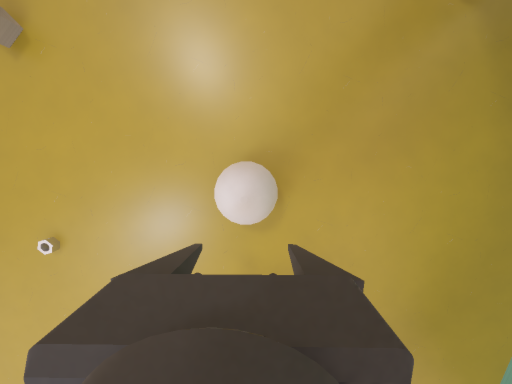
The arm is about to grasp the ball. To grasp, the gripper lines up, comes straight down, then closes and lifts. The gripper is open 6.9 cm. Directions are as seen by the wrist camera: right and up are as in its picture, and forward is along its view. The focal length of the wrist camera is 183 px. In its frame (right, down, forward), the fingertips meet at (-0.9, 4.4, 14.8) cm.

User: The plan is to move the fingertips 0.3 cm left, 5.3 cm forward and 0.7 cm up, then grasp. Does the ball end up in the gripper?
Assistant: No

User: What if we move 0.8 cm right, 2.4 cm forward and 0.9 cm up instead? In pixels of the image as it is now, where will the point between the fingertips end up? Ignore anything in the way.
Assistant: (255, 229)

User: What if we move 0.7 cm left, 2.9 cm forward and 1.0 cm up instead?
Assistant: (239, 226)

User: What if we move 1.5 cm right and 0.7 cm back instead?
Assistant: (263, 248)

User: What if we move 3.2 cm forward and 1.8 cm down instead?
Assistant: (247, 255)

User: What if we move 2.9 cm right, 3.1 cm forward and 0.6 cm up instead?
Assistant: (276, 230)

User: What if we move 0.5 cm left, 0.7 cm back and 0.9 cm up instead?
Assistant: (238, 237)

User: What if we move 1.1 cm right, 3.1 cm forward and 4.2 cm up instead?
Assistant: (257, 194)

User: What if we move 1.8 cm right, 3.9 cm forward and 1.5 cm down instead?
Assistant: (265, 249)
